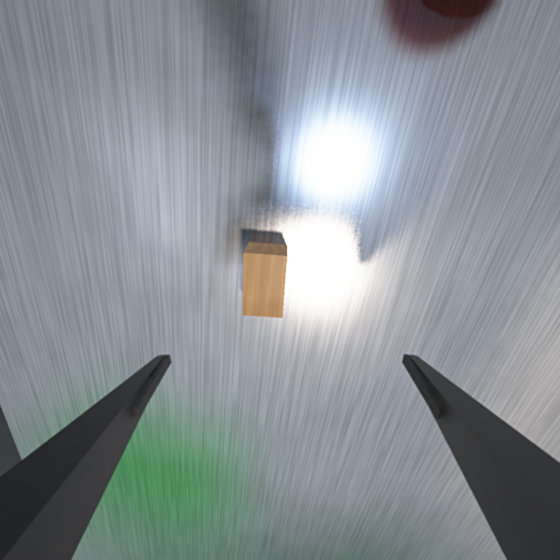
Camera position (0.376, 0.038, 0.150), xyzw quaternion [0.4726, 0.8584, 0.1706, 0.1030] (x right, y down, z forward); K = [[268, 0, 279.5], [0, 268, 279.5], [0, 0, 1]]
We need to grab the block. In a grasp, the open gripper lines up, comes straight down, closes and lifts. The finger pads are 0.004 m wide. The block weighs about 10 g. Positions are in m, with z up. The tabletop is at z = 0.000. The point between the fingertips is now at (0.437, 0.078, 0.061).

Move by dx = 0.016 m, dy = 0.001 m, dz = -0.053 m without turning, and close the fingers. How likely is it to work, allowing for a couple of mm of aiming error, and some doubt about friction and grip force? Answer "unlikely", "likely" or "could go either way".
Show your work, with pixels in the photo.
Open fingertips: (196, 319) and (351, 318)
Their height above the table: 0.008 m
Way in: clear.
Between the pads: nothing. They close 0.006 m to the side of it.
Answer: unlikely

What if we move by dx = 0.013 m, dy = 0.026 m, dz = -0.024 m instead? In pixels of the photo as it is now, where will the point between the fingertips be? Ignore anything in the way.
(313, 367)

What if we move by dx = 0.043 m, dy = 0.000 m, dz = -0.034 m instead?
(245, 369)
